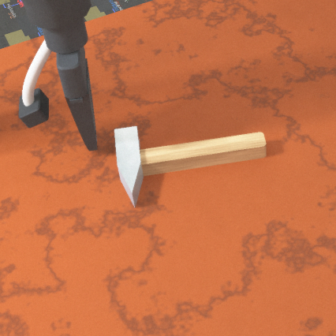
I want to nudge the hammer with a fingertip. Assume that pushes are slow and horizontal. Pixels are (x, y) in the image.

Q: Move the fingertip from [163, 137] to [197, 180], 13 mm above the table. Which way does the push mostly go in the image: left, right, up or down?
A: down

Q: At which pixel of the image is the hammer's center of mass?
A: [135, 159]

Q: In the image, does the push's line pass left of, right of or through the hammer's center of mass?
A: Right of it

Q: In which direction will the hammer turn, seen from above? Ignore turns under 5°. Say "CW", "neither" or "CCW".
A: CW
